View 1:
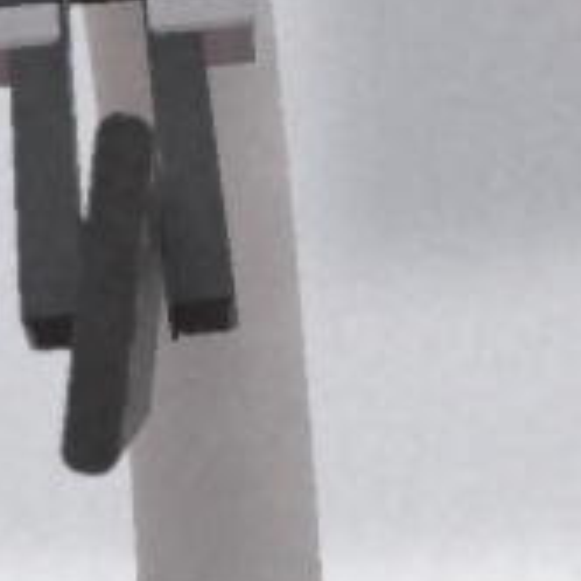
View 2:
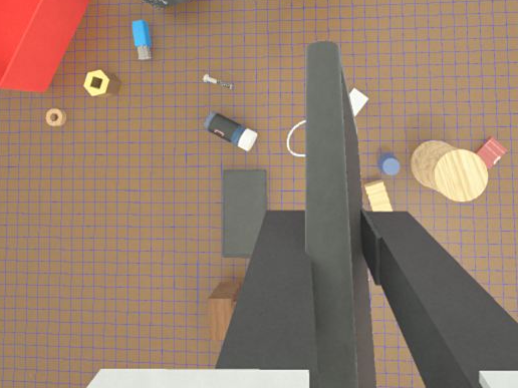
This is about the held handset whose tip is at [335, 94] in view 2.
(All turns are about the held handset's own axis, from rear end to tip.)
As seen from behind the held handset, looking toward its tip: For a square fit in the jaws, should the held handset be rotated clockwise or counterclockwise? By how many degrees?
Clockwise, 13 deg
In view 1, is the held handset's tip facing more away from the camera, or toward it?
Toward
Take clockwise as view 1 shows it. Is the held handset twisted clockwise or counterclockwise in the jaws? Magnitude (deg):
Clockwise, 13 deg
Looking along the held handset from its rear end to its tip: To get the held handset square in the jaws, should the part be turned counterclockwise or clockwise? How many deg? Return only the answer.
Clockwise, 13 deg
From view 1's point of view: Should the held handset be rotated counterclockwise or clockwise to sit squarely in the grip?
Counterclockwise
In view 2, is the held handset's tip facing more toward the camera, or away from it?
Away
